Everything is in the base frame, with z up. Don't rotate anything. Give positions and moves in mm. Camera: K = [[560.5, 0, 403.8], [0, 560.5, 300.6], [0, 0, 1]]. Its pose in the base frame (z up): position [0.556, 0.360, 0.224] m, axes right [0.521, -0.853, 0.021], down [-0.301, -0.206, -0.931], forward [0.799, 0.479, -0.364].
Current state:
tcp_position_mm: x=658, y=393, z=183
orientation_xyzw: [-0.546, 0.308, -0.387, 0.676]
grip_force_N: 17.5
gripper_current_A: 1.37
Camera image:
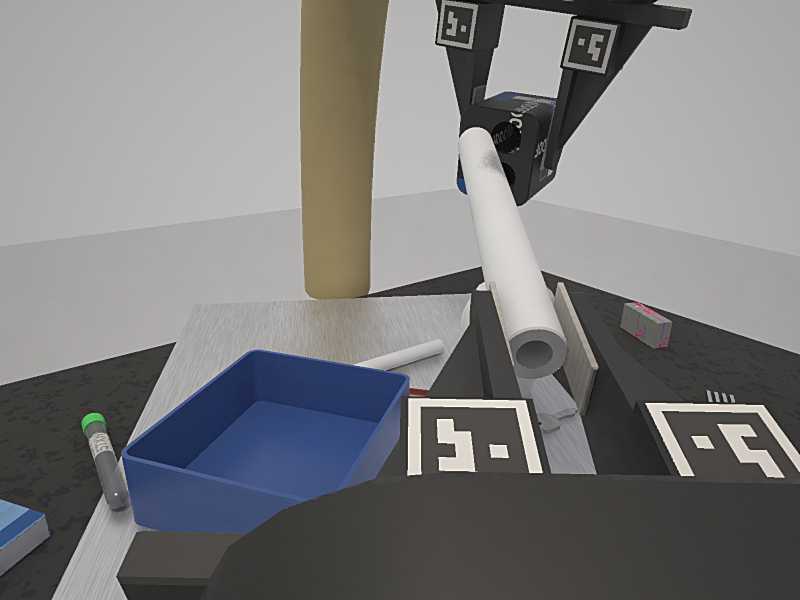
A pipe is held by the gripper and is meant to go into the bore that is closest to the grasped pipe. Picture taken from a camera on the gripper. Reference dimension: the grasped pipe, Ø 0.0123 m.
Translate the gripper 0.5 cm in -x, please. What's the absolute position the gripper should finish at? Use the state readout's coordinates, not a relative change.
x=653, y=393, z=183

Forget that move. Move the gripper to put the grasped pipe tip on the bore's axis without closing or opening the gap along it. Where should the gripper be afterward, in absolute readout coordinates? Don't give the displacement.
x=658, y=391, z=180
